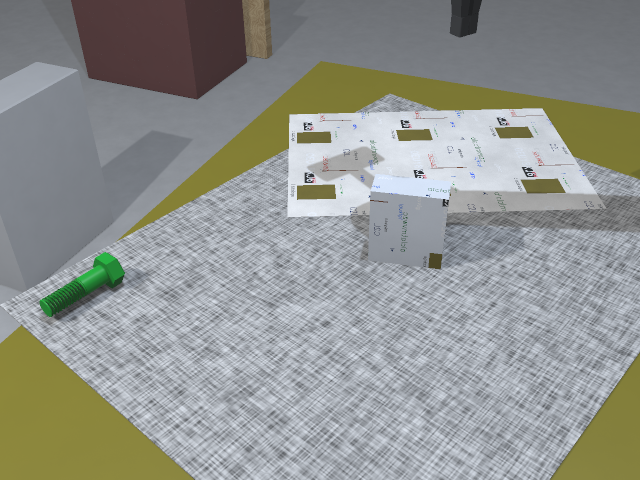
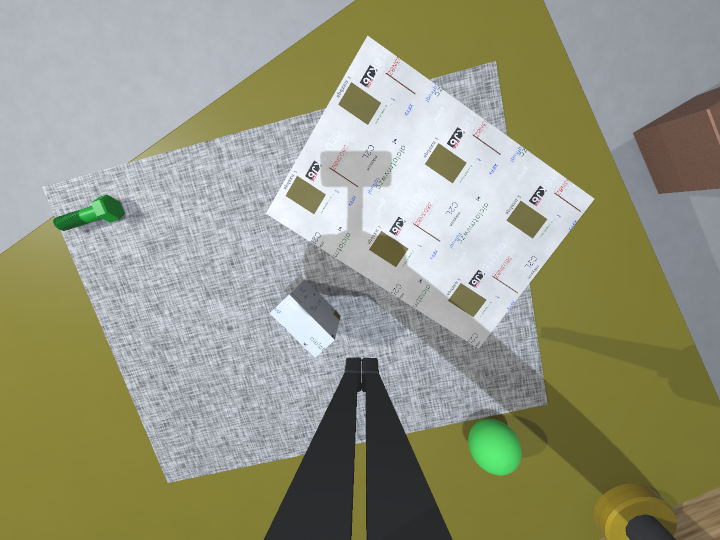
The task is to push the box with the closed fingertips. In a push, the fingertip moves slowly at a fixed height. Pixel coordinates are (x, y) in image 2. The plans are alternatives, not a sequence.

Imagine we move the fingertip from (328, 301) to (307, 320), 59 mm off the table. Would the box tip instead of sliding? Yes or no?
Yes

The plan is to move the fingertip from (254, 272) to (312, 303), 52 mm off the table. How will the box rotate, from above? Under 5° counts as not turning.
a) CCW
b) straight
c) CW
c

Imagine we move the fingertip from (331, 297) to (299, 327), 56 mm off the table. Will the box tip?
Yes
